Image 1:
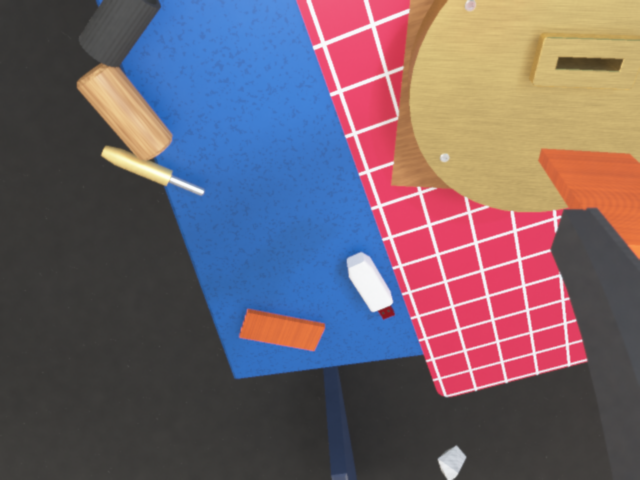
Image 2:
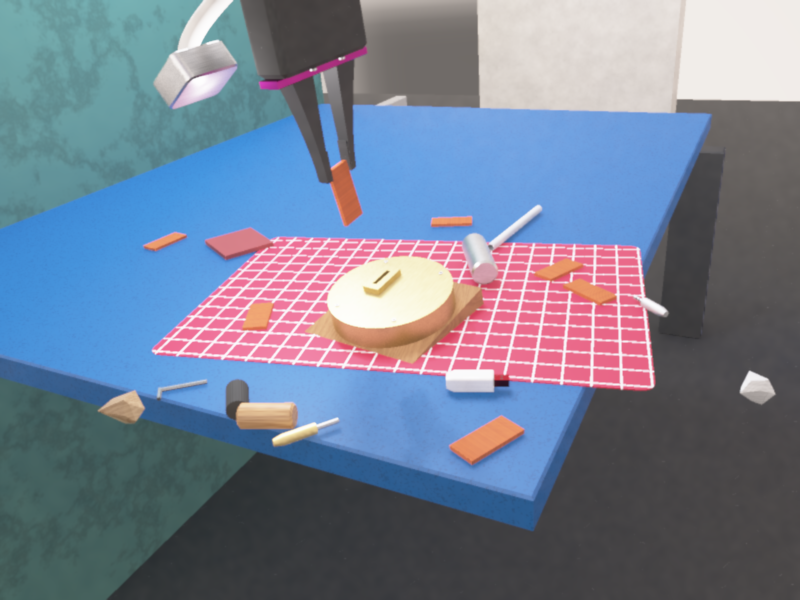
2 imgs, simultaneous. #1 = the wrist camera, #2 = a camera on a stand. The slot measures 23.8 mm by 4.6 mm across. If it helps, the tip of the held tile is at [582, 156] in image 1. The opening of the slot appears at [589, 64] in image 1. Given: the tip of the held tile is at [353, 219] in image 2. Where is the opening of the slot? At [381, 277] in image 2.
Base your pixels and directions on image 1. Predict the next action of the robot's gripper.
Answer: Swing the held tile's back end 5° toward the bottom of the picture, pivoting on its tip. Shift the held tile 24.1 mm right and 3.3 mm toward the top of the picture. Then guide it straight in.
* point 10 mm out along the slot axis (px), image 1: [598, 72]
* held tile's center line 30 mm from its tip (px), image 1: [626, 207]
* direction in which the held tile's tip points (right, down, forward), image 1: [0.13, -0.51, 0.85]
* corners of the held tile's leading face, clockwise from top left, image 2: [344, 226], [359, 213], [363, 213], [347, 226]
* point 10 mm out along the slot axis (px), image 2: [379, 268]
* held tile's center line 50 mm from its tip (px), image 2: [336, 166]
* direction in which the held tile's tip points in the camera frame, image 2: [0.25, 0.82, 0.51]
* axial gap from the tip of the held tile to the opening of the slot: 73.8 mm
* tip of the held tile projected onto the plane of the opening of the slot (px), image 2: [369, 291]
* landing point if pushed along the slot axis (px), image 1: [522, 70]
